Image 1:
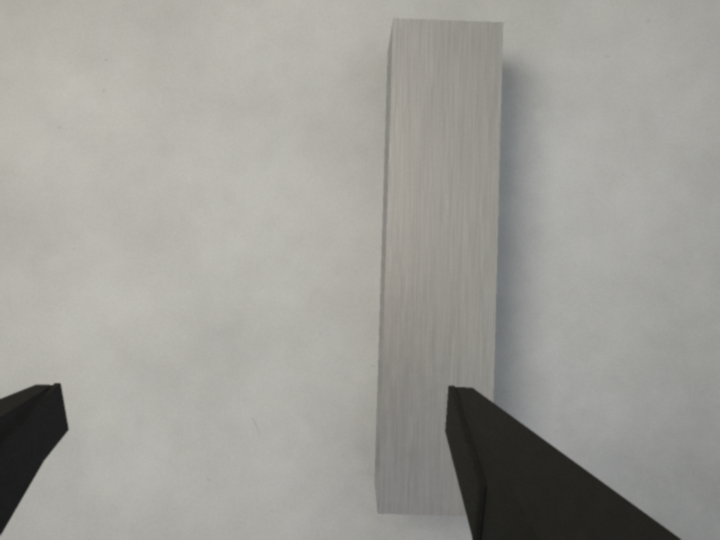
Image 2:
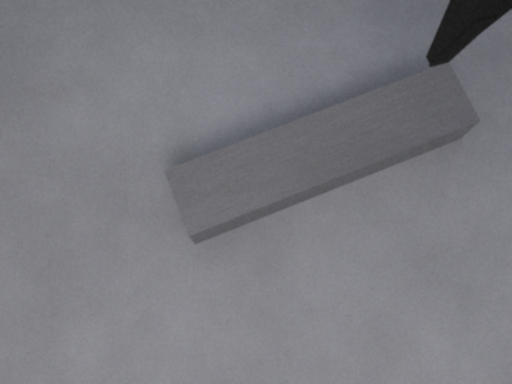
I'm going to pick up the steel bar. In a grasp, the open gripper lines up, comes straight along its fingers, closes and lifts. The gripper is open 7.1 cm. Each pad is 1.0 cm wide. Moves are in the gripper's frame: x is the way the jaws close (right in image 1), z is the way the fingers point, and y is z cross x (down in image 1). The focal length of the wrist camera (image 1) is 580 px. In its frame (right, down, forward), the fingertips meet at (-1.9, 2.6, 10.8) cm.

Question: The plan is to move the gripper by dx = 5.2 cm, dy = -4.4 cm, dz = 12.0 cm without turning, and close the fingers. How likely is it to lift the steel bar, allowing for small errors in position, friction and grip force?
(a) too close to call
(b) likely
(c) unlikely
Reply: c
